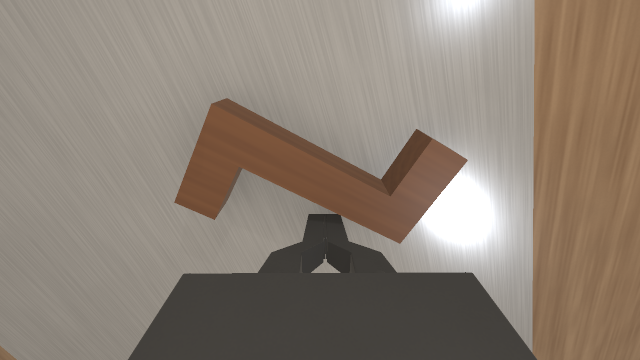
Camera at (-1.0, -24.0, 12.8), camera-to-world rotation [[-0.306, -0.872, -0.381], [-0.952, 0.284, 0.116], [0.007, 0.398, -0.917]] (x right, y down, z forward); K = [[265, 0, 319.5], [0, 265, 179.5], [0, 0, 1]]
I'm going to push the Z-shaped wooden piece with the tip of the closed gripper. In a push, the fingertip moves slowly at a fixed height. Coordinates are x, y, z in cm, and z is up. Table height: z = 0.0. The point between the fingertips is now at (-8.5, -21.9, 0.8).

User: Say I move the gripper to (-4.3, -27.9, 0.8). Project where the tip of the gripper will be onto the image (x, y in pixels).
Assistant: (424, 112)

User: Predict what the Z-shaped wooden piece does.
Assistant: It slides, and turns counterclockwise by about 45° (seen from above).
